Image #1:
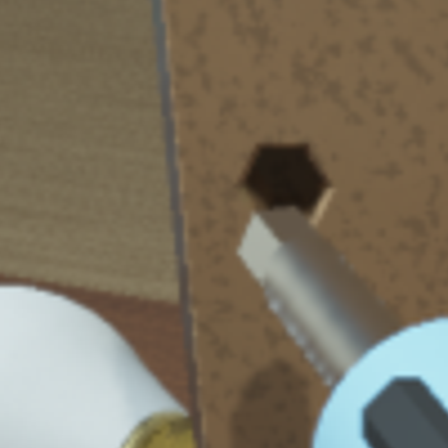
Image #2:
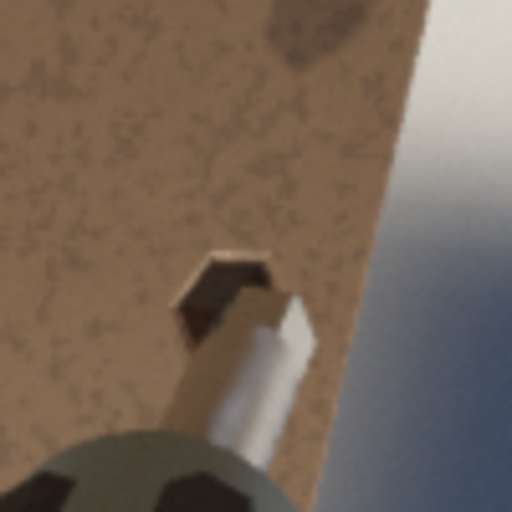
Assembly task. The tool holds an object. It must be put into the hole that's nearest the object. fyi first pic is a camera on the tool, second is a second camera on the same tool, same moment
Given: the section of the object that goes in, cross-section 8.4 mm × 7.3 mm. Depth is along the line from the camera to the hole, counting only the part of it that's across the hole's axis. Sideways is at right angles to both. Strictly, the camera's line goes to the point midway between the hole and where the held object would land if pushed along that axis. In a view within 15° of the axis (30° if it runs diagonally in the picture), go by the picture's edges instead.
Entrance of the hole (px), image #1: (284, 188)
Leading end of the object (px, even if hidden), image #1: (277, 244)
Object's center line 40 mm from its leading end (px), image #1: (407, 408)
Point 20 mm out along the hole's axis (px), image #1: (266, 255)
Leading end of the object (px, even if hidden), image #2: (262, 333)
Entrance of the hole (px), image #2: (231, 307)
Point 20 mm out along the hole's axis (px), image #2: (282, 405)
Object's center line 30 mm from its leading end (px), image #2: (197, 481)
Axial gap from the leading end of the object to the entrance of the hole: 10.9 mm
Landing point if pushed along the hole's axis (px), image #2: (234, 283)
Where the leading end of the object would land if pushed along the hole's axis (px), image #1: (286, 208)
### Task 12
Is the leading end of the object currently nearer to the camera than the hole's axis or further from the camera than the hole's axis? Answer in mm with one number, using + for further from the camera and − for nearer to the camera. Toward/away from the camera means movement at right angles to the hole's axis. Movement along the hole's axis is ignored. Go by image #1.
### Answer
1.9
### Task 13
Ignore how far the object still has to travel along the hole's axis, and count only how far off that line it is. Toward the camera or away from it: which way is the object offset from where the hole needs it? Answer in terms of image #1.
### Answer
Away
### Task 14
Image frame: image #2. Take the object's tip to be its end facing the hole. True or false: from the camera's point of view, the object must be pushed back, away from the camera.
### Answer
True
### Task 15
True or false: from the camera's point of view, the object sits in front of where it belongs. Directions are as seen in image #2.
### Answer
True
